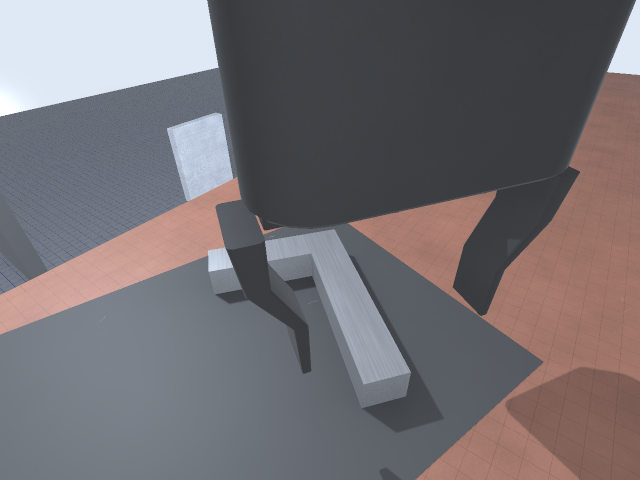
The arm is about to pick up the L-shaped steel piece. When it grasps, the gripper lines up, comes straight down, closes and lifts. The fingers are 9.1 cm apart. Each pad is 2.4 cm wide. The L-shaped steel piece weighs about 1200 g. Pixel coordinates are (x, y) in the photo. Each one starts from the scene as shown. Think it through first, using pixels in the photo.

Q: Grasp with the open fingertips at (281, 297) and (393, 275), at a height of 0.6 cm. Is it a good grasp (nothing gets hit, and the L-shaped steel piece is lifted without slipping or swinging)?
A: Way in: clear.
The fingers overlap it by 1.8 cm from their tips.
Width at the pads: 2.7 cm
Once gripped, the pads press on it head-on.
Weight: about 1200 g
Center of mass: (313, 286), 1.8 cm horizontally from the middle of where it's gripped
The pads can hold that.
Answer: Yes.

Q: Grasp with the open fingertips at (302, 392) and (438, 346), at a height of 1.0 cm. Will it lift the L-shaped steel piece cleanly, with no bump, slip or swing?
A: Way in: clear.
The fingers overlap it by 1.4 cm from their tips.
Width at the pads: 2.9 cm
Once gripped, the pads press on it about 5° from head-on.
Weight: about 1200 g
Center of mass: (313, 286), 8.0 cm horizontally from the middle of where it's gripped
That's more twist than the pads can resist.
Answer: No

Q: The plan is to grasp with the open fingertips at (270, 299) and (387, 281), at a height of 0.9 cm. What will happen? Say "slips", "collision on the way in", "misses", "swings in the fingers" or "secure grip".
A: Way in: clear.
The fingers overlap it by 1.5 cm from their tips.
Width at the pads: 2.8 cm
Once gripped, the pads press on it head-on.
Weight: about 1200 g
Center of mass: (313, 286), 1.9 cm horizontally from the middle of where it's gripped
The pads can hold that.
Answer: secure grip
